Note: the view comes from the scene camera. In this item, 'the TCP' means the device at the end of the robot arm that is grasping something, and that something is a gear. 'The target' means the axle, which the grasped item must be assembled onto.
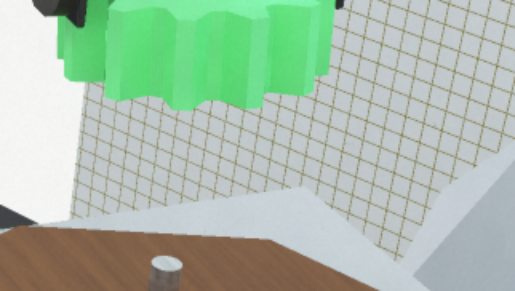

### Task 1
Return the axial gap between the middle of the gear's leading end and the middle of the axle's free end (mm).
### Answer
35 mm
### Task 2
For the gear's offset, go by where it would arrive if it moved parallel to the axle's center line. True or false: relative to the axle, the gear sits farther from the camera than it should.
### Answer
True
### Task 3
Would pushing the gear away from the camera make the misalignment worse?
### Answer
Yes
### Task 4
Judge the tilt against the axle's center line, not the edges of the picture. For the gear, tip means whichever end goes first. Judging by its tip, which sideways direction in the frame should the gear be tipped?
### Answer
Left
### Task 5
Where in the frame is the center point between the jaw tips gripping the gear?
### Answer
(192, 1)
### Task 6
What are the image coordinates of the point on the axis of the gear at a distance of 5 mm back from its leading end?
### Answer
(193, 32)
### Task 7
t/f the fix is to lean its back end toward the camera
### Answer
true
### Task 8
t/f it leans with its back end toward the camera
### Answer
false
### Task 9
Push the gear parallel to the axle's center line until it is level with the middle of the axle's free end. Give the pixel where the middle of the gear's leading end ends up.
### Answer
(163, 259)
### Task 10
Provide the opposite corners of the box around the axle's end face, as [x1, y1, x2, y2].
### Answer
[151, 255, 182, 270]
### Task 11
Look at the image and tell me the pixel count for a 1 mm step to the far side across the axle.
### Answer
2.9
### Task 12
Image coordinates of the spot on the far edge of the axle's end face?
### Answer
(167, 256)
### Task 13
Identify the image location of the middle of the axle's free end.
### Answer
(166, 263)
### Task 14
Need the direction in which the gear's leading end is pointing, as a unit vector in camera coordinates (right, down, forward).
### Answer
[0.00, 0.88, 0.47]
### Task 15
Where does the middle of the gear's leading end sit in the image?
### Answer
(191, 63)
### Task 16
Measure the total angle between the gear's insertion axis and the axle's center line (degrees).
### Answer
6°
